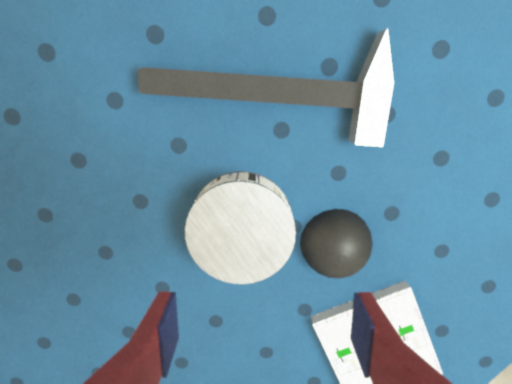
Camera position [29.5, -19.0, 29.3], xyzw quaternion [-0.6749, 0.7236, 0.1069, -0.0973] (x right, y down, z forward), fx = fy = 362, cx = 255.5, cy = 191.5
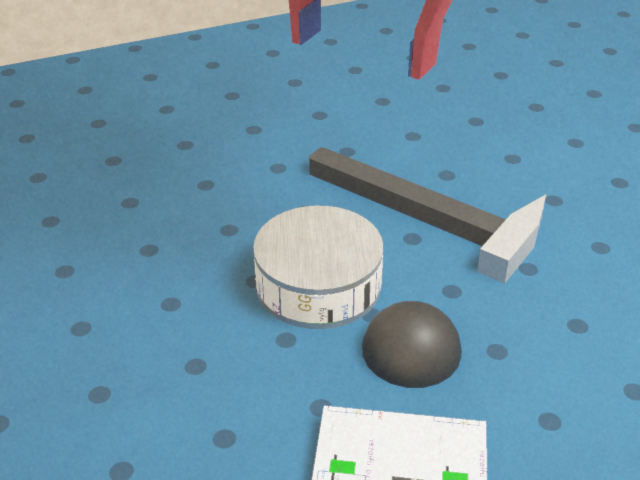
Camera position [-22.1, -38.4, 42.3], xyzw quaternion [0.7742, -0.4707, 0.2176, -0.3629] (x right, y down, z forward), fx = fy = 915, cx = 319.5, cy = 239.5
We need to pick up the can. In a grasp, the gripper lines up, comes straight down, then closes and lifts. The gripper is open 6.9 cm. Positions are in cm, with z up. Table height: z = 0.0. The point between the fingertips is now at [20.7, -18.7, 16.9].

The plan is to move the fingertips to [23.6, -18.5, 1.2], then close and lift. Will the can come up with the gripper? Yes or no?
No

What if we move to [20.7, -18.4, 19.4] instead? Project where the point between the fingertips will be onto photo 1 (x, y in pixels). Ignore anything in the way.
[258, 360]

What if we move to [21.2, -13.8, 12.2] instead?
[168, 257]

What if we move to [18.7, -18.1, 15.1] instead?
[255, 328]

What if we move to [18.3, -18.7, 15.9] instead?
[267, 348]

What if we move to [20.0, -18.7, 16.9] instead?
[265, 330]

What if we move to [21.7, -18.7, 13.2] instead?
[261, 251]

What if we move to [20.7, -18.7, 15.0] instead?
[263, 288]

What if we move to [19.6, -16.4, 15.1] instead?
[215, 313]
